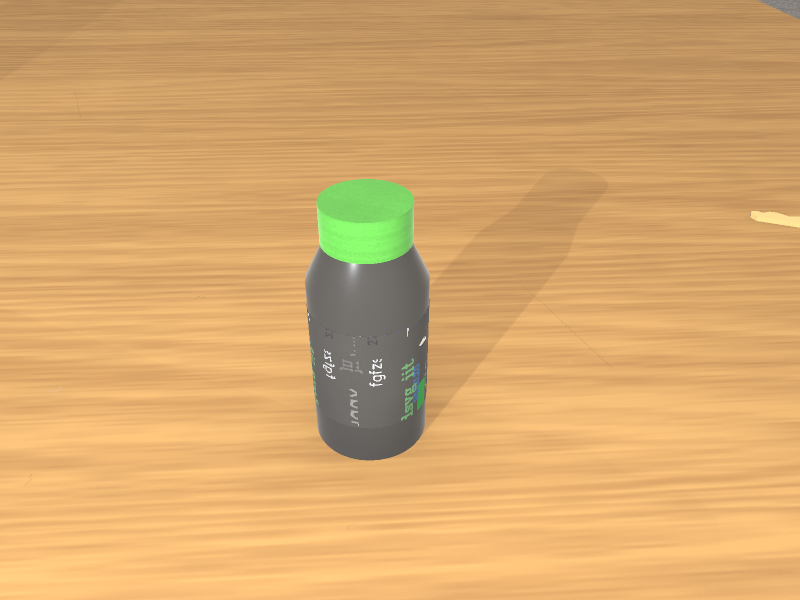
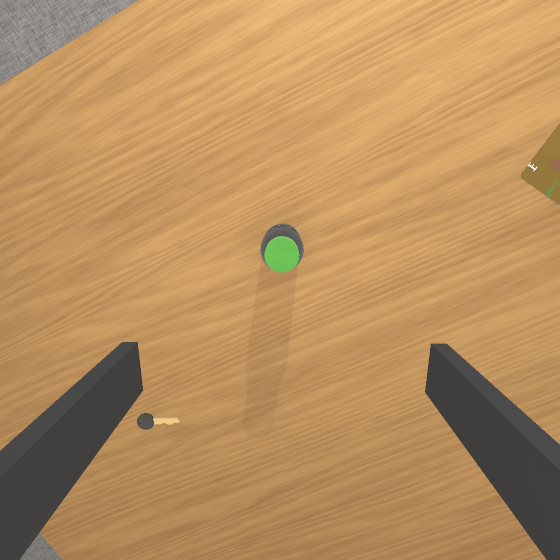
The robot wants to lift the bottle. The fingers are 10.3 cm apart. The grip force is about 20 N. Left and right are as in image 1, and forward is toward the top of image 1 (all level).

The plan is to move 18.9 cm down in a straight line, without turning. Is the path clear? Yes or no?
Yes
